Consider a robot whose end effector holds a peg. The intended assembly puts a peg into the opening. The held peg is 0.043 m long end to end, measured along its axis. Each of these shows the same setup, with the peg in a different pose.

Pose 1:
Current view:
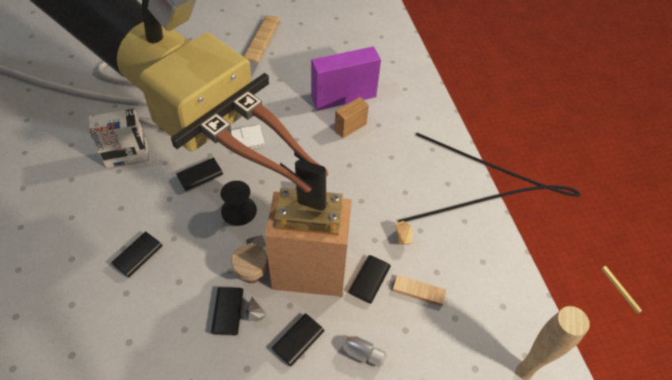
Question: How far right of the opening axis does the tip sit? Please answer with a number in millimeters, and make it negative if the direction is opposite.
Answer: 0.2

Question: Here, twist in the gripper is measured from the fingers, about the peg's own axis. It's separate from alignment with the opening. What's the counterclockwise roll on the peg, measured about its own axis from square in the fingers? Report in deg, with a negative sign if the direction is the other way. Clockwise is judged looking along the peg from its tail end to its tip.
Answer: 20

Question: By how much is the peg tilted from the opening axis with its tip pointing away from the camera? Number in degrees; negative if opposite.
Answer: -5

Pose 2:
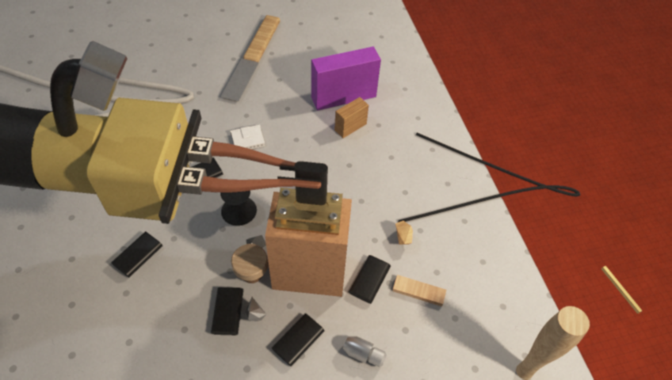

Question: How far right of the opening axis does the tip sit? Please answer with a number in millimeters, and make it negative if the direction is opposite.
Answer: 0.0

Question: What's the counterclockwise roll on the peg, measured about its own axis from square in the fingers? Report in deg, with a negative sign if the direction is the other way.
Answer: 0

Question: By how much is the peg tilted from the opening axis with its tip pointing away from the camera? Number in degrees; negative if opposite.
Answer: 0

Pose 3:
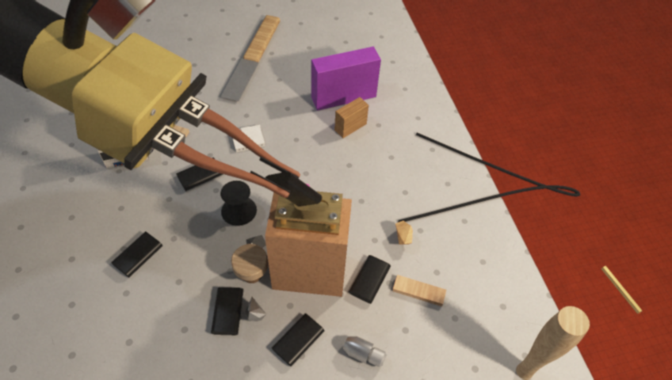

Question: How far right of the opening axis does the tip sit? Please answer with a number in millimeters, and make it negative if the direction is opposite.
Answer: -1.9

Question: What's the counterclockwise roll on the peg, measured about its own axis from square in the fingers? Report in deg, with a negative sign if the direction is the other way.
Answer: 8

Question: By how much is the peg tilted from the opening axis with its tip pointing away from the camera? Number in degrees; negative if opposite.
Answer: 7

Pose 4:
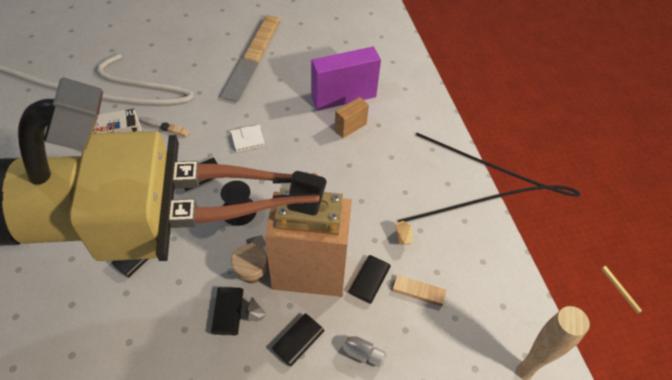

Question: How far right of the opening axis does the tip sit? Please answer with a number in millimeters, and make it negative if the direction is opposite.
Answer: -6.9

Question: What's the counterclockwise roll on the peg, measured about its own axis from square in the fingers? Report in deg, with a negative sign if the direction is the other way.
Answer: -14

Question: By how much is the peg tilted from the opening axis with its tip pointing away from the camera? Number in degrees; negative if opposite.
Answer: 5

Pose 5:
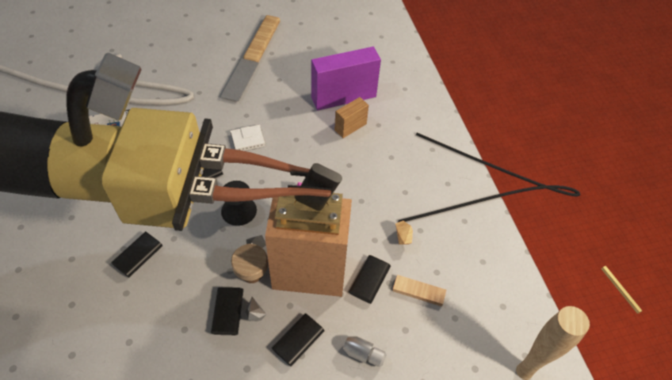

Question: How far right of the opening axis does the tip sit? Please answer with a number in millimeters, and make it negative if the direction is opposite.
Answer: -2.1

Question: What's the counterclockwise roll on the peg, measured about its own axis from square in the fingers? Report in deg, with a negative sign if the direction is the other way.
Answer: -11

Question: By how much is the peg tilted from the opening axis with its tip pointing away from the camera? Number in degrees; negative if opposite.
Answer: 2

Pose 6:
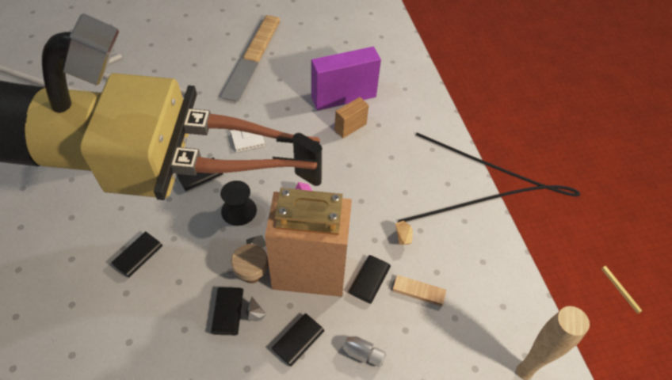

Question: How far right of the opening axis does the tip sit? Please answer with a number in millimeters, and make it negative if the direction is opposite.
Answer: -2.4

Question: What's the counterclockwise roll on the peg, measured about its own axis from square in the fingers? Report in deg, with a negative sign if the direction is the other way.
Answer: -30

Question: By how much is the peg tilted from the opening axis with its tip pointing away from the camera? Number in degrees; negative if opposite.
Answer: 2

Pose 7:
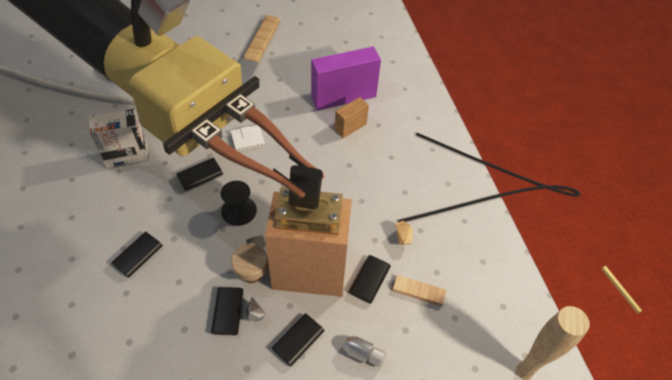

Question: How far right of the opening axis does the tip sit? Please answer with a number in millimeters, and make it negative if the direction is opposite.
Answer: -6.3

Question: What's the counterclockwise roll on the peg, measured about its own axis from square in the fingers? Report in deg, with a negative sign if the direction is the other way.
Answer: 31

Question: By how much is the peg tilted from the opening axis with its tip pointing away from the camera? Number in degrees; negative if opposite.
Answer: 1

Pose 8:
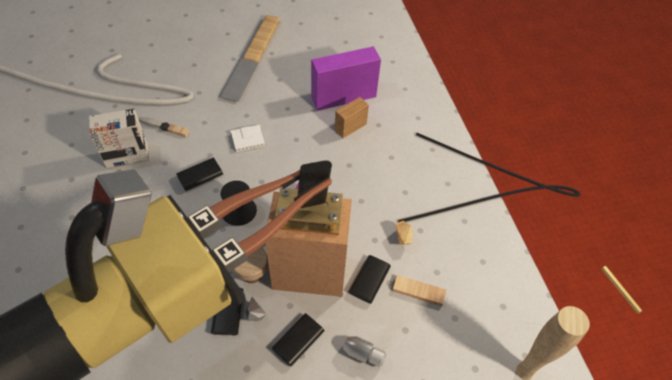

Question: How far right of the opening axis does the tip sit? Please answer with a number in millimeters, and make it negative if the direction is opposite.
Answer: 0.1

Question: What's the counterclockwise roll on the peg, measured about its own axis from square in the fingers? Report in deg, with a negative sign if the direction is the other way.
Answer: -19

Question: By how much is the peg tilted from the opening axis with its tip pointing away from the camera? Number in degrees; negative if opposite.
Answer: -4
